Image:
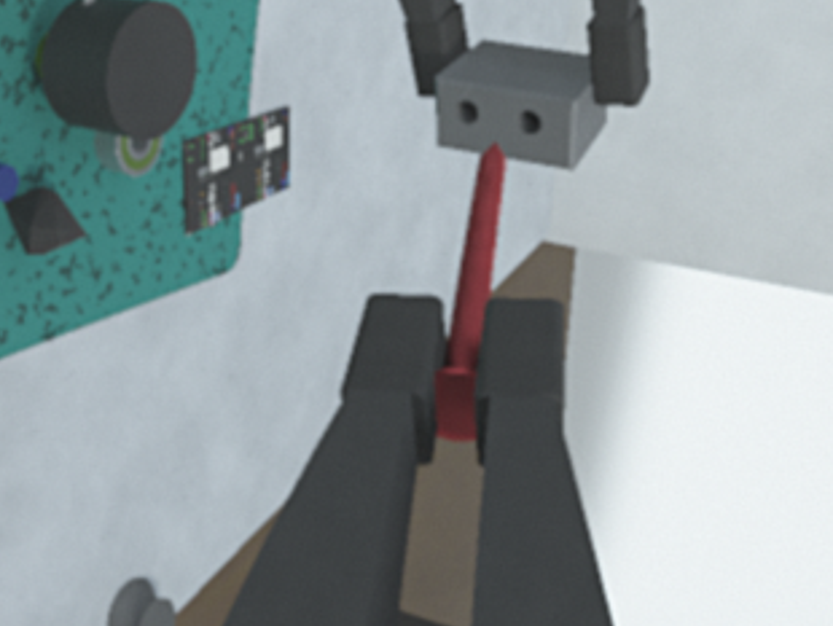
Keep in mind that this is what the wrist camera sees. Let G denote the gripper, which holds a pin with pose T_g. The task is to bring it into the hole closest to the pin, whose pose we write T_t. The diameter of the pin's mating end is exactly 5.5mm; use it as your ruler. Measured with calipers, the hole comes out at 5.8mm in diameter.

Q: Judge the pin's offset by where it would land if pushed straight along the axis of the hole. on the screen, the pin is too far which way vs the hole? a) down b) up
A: b

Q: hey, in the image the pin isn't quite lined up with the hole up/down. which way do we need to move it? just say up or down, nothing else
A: down

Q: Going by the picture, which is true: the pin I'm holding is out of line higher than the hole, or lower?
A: higher

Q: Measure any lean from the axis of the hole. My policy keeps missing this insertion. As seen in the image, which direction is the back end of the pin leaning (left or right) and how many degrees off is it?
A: Right, 17 degrees

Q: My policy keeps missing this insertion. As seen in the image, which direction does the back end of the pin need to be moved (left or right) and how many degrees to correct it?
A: Left, 17 degrees

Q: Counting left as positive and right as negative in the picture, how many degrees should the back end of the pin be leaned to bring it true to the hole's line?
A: 17°

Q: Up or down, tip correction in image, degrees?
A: Down 2°

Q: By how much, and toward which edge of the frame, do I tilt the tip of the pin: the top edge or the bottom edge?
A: 2° toward the bottom edge

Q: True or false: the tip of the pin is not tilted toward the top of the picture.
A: False

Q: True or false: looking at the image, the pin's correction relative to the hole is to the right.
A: False

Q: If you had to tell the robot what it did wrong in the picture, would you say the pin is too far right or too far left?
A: I'd say it's too far right.

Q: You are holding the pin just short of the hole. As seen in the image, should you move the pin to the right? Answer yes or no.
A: No
